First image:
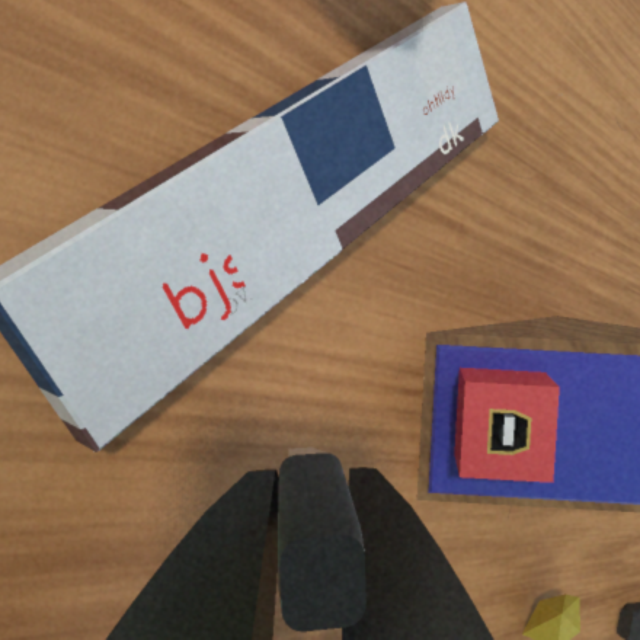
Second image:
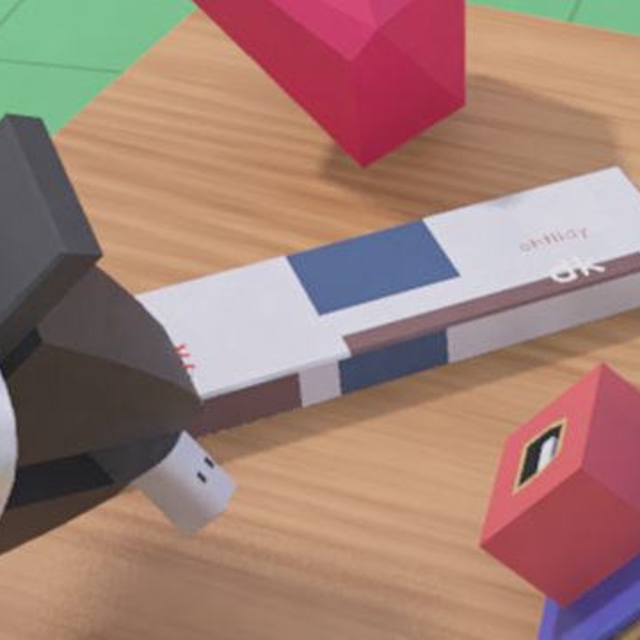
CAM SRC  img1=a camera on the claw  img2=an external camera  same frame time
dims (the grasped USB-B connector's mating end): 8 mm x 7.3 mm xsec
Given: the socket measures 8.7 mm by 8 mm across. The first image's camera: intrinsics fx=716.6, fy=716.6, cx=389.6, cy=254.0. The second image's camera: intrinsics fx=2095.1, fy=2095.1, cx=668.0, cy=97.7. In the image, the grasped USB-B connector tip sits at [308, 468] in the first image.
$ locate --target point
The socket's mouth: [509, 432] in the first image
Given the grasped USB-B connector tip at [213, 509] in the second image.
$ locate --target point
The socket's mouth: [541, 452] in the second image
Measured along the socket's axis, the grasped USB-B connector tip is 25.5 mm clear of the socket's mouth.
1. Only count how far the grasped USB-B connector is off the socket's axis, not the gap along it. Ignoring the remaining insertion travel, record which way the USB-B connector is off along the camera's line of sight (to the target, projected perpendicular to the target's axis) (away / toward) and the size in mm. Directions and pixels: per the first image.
Toward, 3.9 mm

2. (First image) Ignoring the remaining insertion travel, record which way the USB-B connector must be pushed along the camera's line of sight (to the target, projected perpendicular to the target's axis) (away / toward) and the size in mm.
Away, 3.9 mm

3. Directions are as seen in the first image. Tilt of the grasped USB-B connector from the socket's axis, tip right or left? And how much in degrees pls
Left, 10 deg

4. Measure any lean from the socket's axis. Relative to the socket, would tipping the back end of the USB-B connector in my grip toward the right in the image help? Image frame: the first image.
No

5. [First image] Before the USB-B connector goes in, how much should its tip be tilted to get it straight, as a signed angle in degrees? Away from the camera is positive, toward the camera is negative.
-4°

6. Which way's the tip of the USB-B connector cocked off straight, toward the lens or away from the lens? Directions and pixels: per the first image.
Away

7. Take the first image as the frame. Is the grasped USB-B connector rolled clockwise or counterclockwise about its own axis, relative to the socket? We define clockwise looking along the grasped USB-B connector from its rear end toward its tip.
Counterclockwise
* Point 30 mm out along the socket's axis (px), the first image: [534, 481]
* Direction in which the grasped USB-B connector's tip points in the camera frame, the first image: [-0.15, 0.03, 0.99]
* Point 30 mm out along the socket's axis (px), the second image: [371, 325]
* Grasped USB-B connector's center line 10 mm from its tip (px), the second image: [166, 460]
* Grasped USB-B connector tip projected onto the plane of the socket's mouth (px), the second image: [353, 607]
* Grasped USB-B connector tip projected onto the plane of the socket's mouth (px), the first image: [323, 429]
